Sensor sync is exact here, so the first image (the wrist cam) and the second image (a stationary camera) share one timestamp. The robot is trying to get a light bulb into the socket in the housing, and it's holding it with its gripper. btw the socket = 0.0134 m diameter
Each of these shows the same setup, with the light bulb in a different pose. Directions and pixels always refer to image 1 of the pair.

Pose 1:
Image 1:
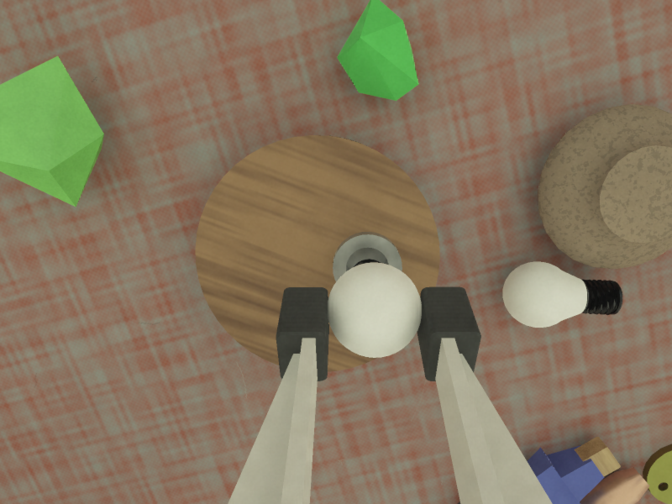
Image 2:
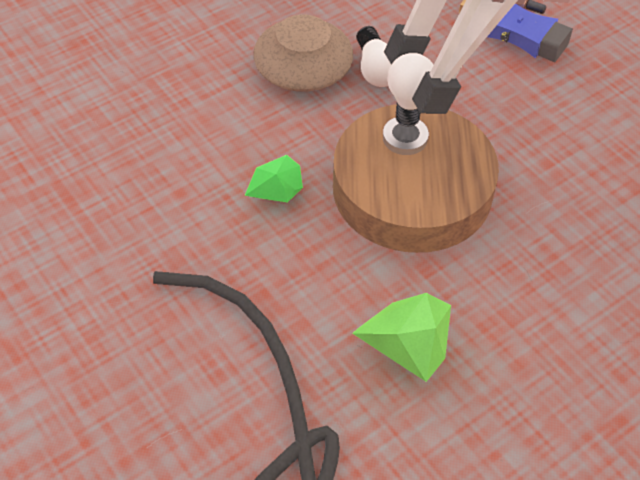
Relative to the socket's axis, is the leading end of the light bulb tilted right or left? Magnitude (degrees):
0°
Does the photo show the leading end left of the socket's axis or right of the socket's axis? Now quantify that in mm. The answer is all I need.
0.0 mm
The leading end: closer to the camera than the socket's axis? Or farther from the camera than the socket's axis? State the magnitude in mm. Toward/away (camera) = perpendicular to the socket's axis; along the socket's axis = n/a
0.0 mm
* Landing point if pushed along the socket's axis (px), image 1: [367, 268]

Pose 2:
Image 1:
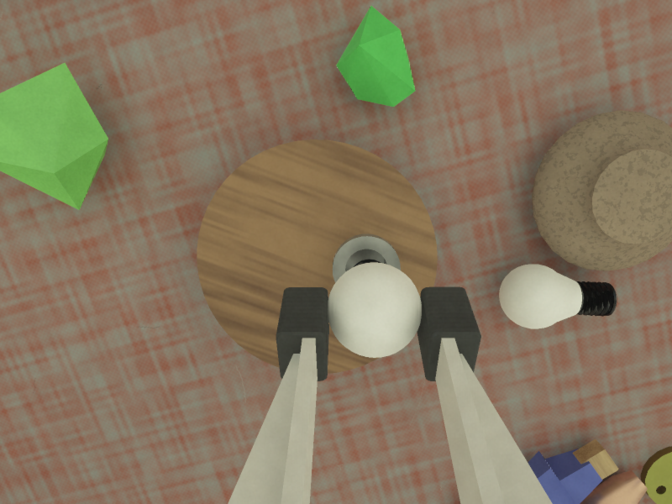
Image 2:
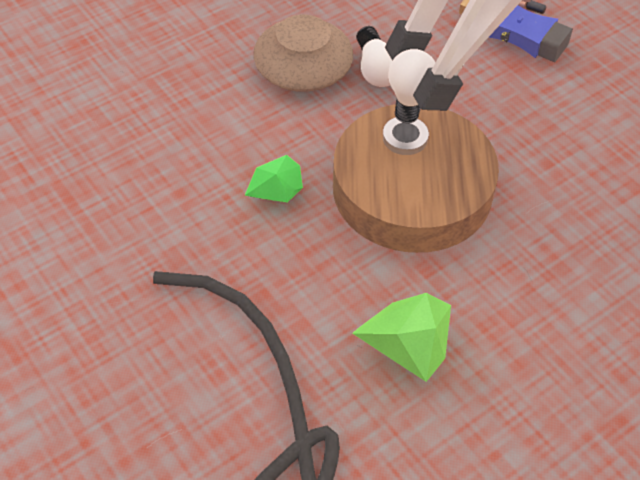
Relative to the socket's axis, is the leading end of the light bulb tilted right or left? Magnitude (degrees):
Right, 1°
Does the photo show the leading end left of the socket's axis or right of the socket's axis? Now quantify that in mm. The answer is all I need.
Right, 0.1 mm
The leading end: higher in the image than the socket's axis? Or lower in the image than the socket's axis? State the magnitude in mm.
Higher, 0.7 mm
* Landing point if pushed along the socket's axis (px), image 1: [366, 267]

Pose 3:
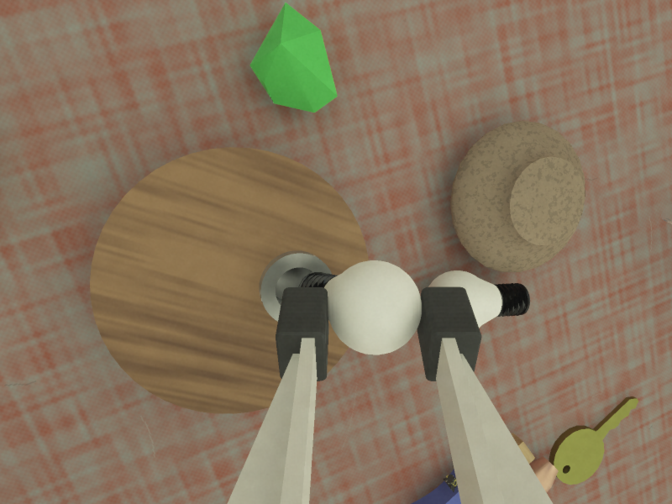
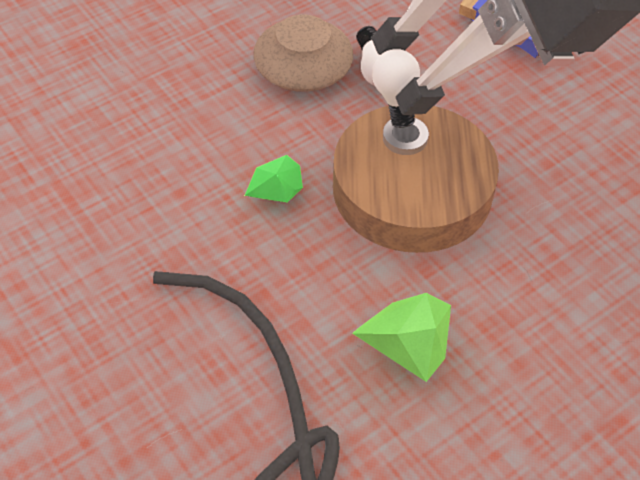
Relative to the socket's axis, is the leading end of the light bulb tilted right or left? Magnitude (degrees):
Left, 21°
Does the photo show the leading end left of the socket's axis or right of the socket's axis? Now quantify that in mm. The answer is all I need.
Right, 3.8 mm
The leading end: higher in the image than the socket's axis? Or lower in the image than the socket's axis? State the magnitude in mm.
0.0 mm
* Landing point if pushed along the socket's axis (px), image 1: [311, 289]
